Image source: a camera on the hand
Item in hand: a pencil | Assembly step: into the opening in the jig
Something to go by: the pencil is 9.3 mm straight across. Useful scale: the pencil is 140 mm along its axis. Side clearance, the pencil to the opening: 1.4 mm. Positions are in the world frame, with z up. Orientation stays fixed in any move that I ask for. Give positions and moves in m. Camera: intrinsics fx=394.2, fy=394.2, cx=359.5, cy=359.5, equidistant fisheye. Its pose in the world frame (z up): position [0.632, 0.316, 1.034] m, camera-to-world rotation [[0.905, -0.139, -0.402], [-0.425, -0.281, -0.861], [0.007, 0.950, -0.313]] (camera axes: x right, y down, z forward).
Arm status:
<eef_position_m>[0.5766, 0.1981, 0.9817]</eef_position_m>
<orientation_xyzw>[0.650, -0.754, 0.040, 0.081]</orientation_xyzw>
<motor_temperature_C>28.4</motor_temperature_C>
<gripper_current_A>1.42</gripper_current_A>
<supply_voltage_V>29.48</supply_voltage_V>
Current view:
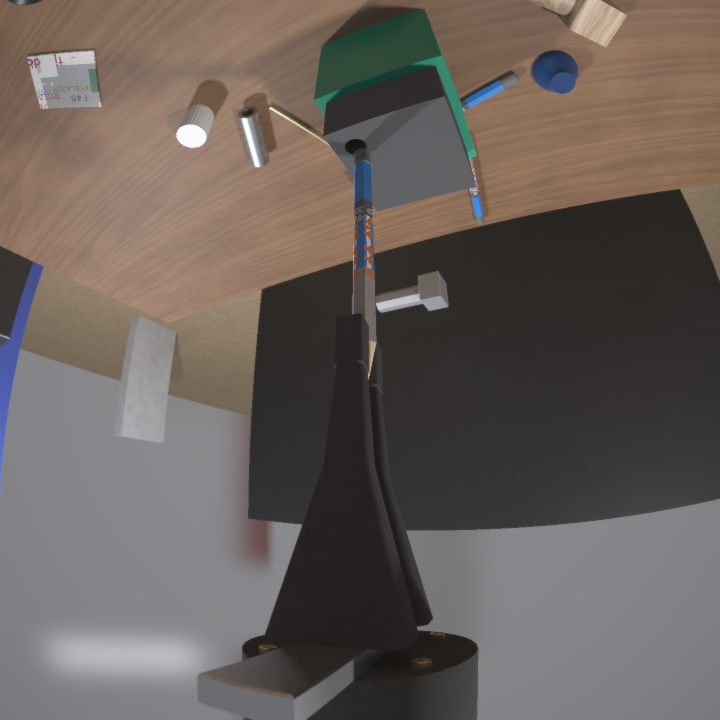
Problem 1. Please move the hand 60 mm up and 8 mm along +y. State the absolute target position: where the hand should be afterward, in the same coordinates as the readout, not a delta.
[0.5766, 0.2061, 1.0417]
